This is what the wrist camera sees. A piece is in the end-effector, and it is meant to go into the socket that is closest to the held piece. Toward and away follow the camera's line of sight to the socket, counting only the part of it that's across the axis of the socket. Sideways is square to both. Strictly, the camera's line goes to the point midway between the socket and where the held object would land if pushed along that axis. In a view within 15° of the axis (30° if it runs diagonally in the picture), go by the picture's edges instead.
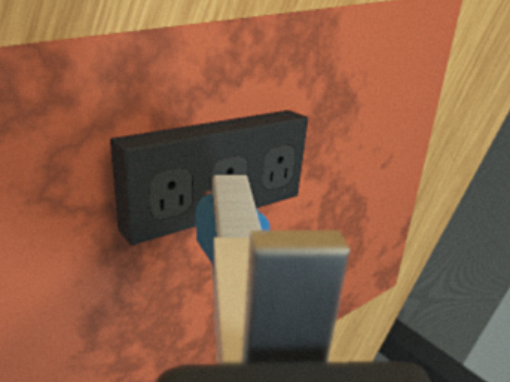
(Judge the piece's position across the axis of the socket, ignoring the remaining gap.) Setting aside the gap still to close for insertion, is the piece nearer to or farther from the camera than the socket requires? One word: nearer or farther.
nearer

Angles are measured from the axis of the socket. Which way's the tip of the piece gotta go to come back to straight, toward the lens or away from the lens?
Toward

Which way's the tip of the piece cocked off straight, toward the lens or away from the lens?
Away

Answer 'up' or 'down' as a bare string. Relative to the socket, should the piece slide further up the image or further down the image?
down

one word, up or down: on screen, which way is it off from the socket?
up
